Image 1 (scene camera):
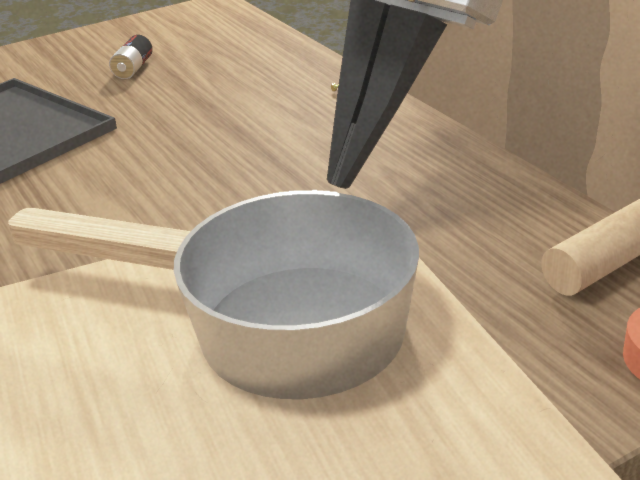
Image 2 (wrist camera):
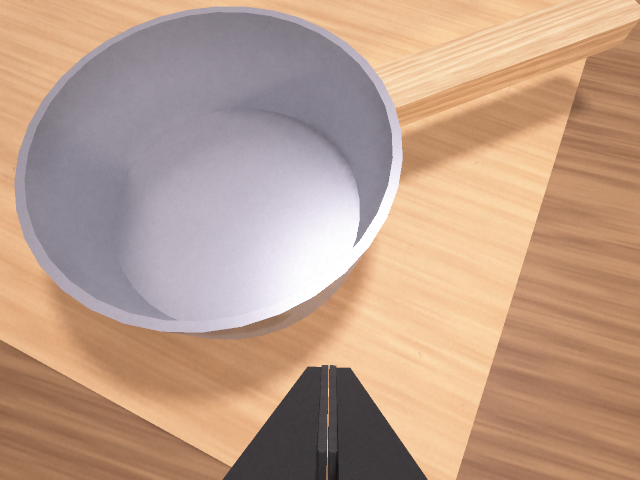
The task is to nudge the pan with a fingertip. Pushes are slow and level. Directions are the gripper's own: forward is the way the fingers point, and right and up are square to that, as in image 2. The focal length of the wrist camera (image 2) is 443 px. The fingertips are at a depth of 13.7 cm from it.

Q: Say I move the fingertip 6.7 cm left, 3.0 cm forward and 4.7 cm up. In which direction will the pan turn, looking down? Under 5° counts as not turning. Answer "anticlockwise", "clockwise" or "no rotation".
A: clockwise
